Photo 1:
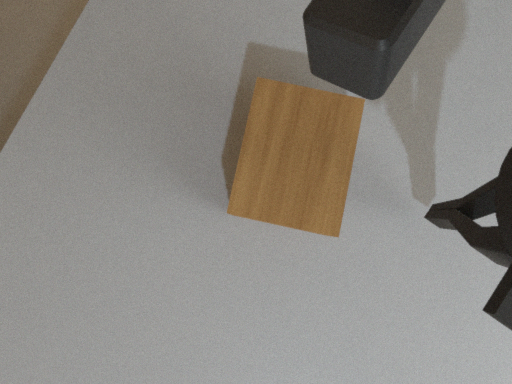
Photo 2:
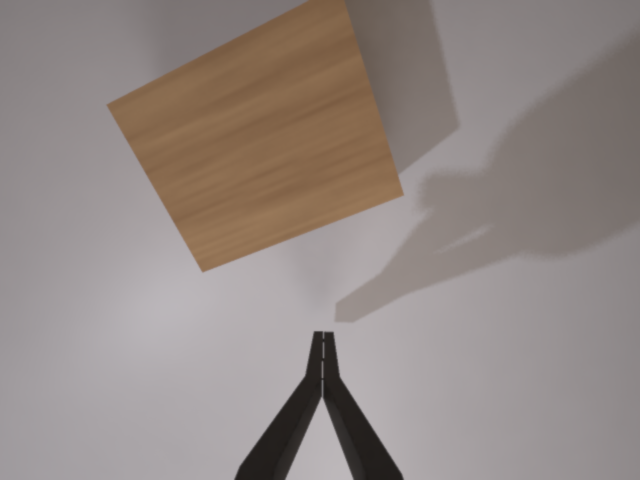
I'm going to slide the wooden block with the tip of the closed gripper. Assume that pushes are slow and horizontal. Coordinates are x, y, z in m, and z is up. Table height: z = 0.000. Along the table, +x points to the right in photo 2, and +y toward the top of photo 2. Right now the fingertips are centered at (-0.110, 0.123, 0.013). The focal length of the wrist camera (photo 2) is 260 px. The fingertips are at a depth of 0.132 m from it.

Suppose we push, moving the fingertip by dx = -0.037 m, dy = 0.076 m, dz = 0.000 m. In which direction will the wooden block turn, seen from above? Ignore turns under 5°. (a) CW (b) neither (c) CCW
a
